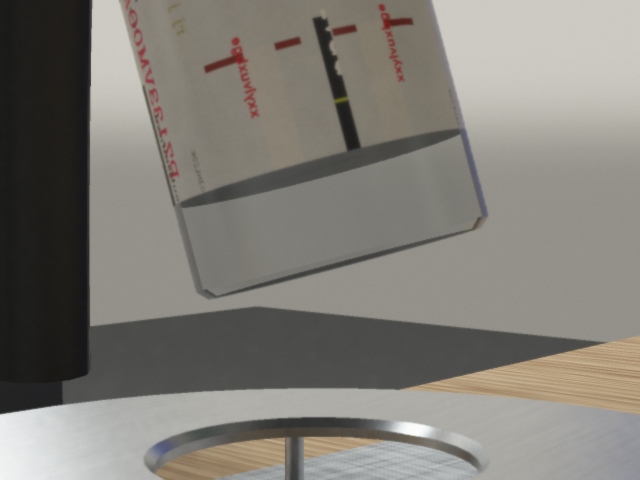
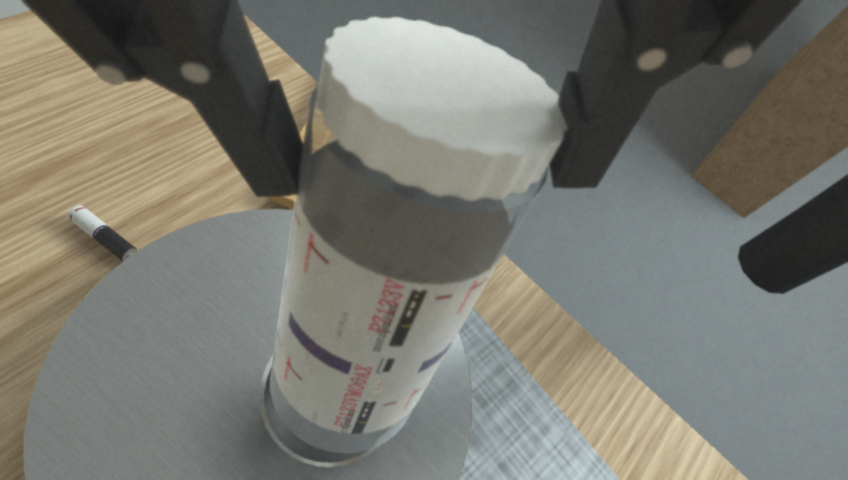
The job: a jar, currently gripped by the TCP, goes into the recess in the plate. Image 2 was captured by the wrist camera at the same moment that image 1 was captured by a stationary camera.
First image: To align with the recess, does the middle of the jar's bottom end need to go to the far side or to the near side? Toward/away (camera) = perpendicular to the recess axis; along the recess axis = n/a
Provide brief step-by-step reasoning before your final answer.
The first image: leading end at (344, 263), recess at (317, 452)
The second image: leading end at (344, 382), recess at (333, 389)
Let g be the gap along the axis, d the offset away from the first image's camera, and s the offset to the right in the first image
s ≈ 5.7 mm
In the first image it looks 38.5 mm out along the axis: 0.97 g + 0.24 d = 38.5
In the second image it looks 3.7 mm across the axis (right is positive): 0.99 d + 0.15 s = 3.7
Solving: g = 39.0 mm, d = 2.9 mm
=> near side
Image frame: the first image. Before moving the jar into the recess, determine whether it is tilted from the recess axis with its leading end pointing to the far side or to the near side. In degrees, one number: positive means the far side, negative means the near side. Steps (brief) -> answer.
If it were straight, the jar would be seen about 86° from end-on
It's seen about 89° from end-on
Its tail end leans 89 - 86 = 3° to the far side, so its leading end points to the near side
=> -3
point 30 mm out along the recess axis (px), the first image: (317, 307)
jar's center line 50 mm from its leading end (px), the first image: (282, 29)
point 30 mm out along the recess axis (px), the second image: (338, 373)
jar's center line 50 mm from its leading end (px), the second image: (368, 314)
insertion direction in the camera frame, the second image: [-0.22, 0.49, 0.84]
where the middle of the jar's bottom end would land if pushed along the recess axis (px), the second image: (338, 401)
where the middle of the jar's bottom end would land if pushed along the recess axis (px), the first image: (344, 449)
